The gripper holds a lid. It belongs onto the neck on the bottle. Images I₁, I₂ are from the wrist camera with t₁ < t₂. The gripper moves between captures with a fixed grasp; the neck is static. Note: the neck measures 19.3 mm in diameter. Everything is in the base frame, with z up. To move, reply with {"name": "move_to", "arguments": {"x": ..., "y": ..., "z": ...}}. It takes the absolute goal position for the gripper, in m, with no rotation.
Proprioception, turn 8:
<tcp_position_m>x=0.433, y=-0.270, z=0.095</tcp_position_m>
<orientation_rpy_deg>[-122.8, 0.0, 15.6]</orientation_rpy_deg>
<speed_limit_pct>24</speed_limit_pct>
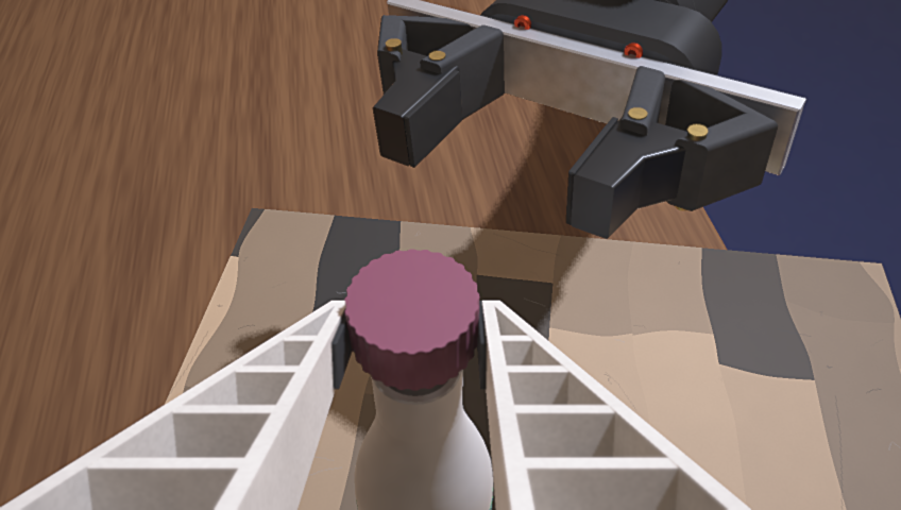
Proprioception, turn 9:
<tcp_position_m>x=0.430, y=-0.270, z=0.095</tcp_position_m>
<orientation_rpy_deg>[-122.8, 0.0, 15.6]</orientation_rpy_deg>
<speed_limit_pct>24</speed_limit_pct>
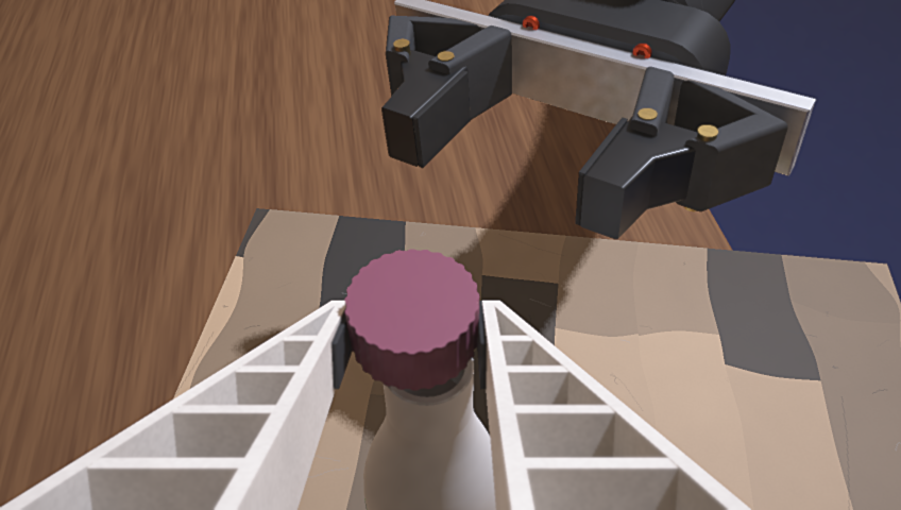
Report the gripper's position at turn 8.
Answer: x=0.433, y=-0.270, z=0.095
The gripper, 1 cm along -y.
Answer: {"name": "move_to", "arguments": {"x": 0.430, "y": -0.280, "z": 0.095}}
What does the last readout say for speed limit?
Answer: 24%
